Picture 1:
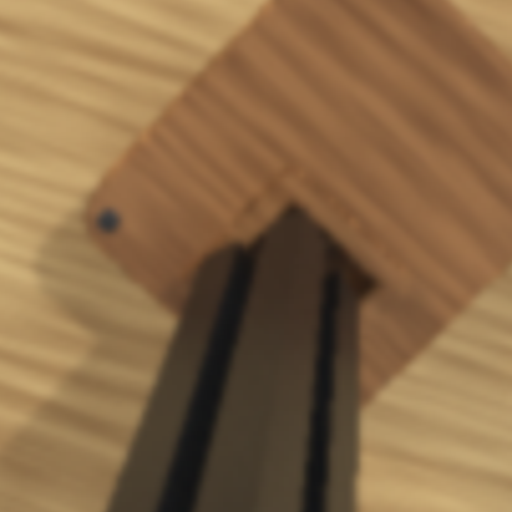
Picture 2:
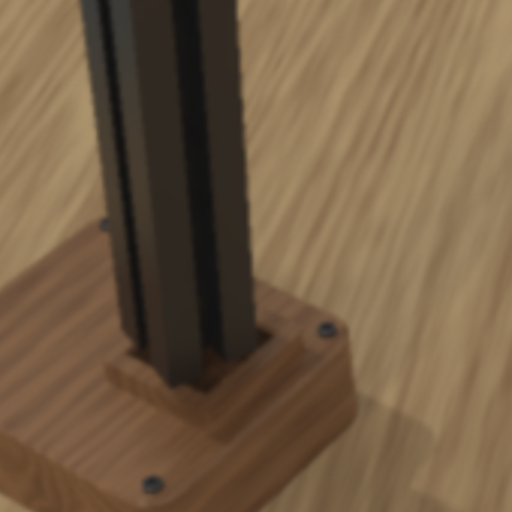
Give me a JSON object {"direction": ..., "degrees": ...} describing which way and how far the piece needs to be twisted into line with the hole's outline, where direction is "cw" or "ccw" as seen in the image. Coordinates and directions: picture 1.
{"direction": "ccw", "degrees": 18}
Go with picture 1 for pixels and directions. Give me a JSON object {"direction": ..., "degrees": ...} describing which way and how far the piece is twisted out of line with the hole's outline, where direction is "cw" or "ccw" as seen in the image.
{"direction": "cw", "degrees": 18}
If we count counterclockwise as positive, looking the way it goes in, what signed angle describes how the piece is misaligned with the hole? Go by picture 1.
-18°
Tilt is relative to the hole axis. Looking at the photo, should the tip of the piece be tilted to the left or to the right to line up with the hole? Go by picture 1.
To the left.
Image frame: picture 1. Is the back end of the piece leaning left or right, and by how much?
Left, 5°
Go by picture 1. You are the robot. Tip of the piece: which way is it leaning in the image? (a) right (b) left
a
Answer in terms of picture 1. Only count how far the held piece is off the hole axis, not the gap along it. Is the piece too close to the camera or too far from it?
Too close
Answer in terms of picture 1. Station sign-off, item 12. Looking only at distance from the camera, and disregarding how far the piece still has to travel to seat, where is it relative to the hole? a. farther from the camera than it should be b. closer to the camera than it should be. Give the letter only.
b
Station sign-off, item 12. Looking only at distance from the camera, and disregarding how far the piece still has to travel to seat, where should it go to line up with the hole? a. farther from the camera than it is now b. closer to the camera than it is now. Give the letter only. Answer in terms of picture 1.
a
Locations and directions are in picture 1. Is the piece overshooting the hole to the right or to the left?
left
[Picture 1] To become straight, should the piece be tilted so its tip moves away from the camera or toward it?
It should be tilted so its tip moves away from the camera.
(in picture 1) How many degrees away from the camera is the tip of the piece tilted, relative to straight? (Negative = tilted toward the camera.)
-4°
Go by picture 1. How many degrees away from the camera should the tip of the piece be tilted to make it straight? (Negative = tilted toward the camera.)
4°
